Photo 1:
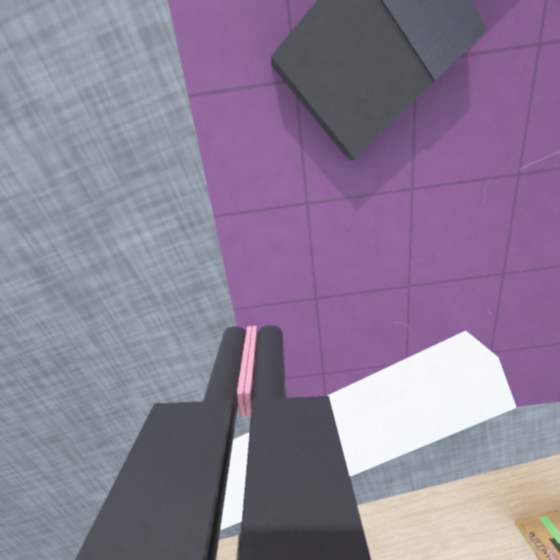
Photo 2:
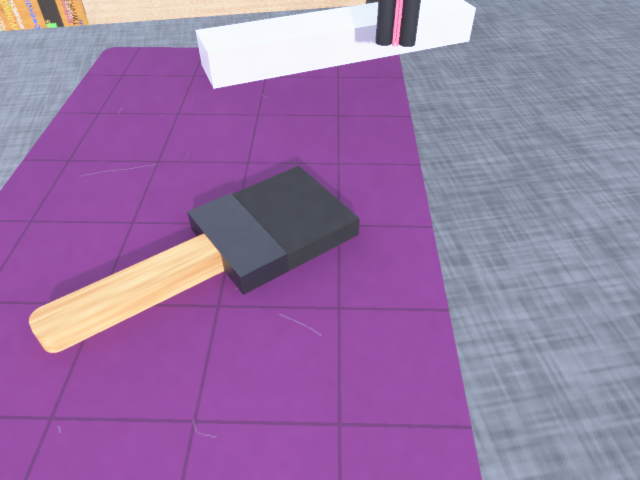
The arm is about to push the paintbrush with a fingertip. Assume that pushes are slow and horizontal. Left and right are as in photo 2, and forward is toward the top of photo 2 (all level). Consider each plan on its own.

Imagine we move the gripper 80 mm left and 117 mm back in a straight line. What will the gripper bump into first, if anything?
Nothing

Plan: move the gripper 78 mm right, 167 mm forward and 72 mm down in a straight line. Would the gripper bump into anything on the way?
Yes

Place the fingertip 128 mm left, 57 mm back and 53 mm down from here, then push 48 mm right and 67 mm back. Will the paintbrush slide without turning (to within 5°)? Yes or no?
No
